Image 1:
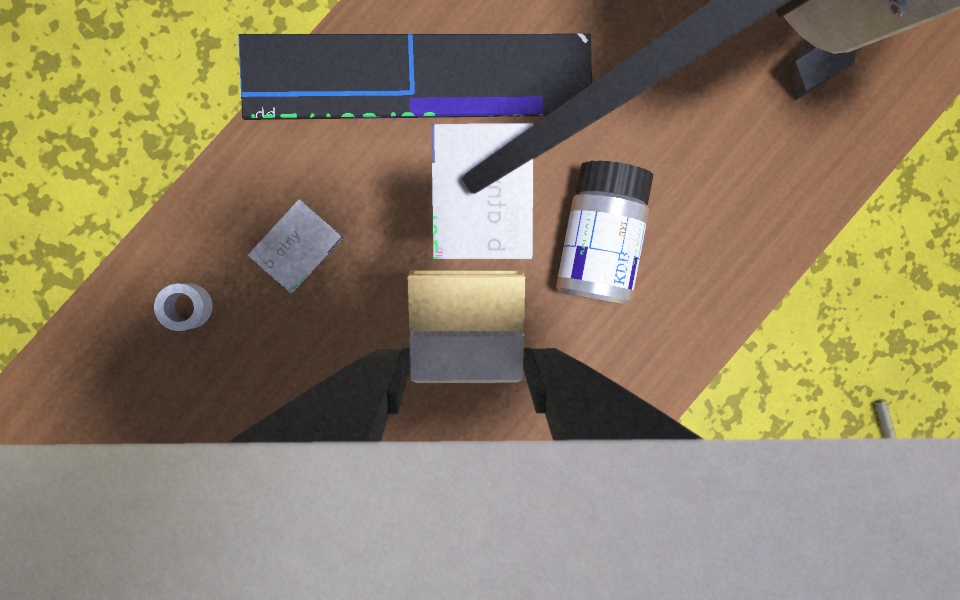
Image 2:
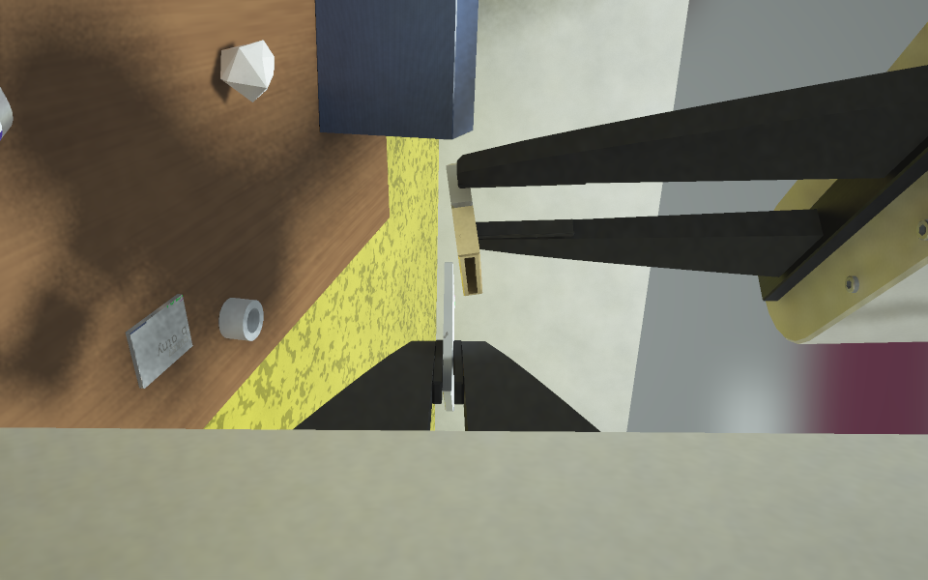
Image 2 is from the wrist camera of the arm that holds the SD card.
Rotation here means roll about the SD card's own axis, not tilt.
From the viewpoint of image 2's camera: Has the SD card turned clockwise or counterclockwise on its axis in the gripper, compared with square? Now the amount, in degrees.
2° counterclockwise
